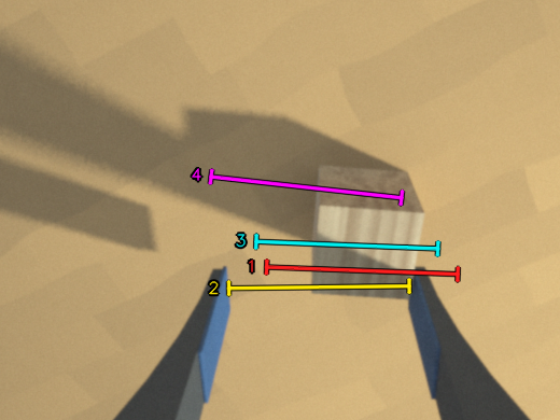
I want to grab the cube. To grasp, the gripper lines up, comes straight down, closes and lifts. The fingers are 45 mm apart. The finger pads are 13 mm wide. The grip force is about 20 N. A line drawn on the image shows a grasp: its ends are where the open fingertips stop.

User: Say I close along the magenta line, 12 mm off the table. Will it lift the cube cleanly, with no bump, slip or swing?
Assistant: No
